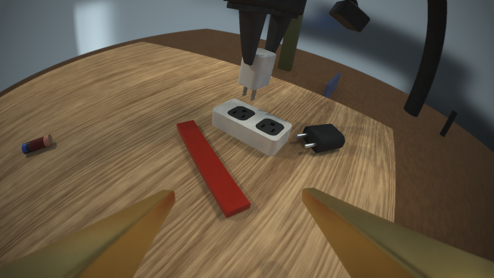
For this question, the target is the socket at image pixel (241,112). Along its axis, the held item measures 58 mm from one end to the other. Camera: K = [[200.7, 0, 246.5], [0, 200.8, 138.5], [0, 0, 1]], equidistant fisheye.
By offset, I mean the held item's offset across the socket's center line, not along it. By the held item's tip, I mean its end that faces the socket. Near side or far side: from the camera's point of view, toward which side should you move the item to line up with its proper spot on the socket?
Near side

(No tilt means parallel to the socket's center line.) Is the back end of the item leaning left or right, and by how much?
Right, 3.4°

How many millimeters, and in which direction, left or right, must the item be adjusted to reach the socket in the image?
8.2 mm, left

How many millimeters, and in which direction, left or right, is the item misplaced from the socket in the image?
8.2 mm, right
